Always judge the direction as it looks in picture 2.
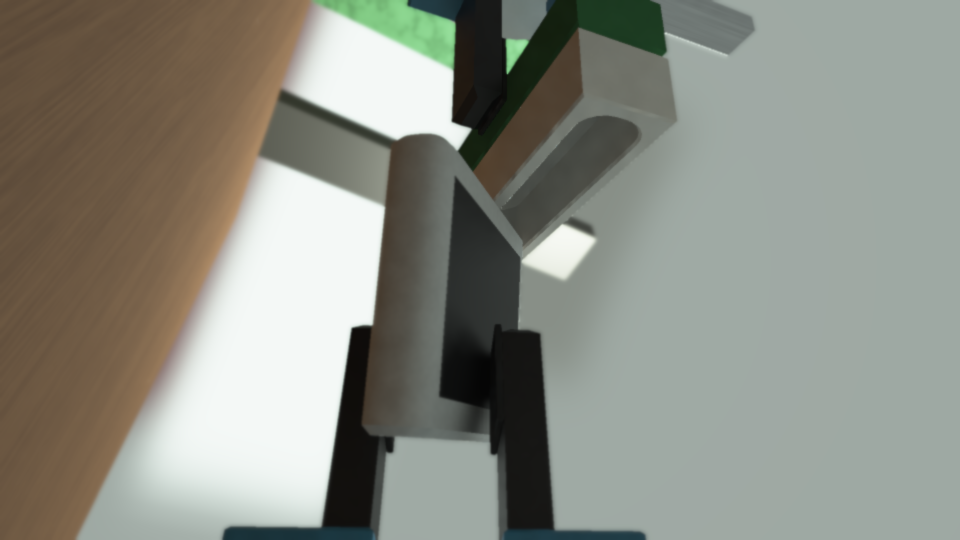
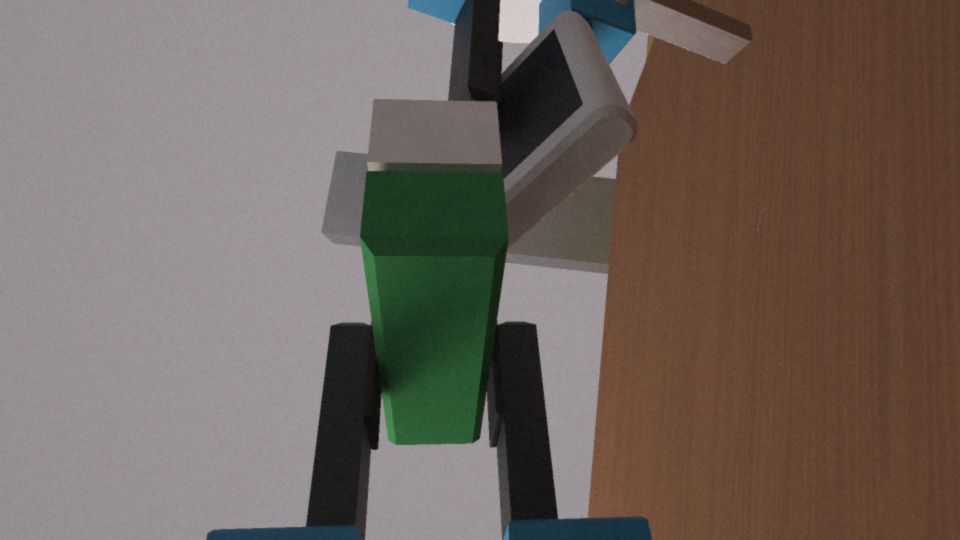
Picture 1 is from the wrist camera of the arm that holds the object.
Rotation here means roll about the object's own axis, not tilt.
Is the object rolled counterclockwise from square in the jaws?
No
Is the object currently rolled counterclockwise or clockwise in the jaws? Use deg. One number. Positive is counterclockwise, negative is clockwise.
-20
